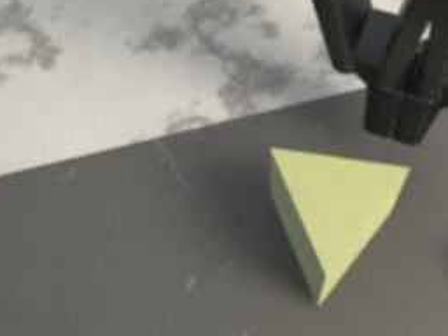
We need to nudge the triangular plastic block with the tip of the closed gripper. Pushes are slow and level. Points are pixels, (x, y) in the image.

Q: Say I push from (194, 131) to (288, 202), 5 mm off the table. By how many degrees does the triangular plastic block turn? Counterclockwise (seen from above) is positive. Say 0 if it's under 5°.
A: 0

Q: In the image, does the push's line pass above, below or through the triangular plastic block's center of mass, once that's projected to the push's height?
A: Through it

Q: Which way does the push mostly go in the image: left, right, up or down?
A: right
